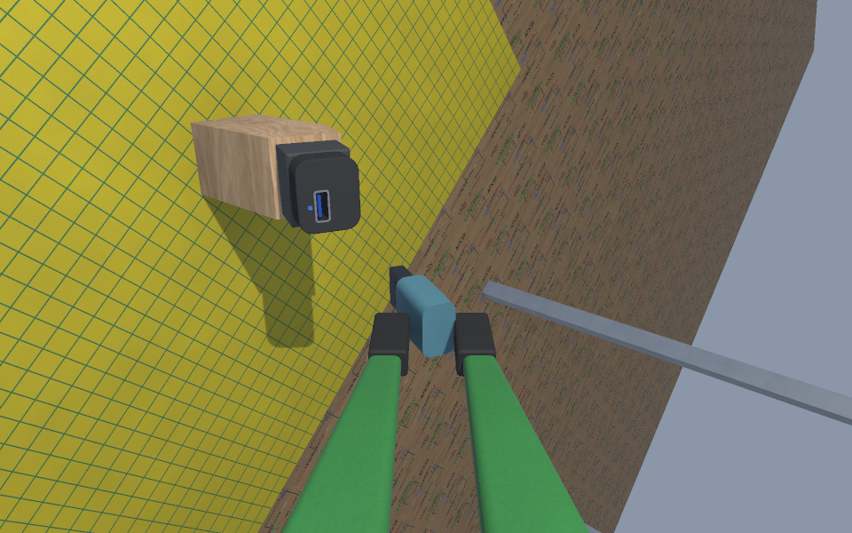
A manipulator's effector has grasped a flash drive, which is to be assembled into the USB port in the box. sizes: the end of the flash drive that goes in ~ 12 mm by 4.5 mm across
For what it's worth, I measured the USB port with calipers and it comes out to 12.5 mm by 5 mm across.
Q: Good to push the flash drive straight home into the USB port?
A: Yes. It's lined up and straight, so slide it straight in.
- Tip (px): [396, 284]
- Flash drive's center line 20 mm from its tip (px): [422, 312]
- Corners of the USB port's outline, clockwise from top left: [315, 192], [327, 191], [329, 219], [317, 221]
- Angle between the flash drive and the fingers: 23 degrees
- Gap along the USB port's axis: 88.0 mm
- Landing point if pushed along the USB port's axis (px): [322, 206]
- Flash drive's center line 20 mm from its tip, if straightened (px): [422, 312]
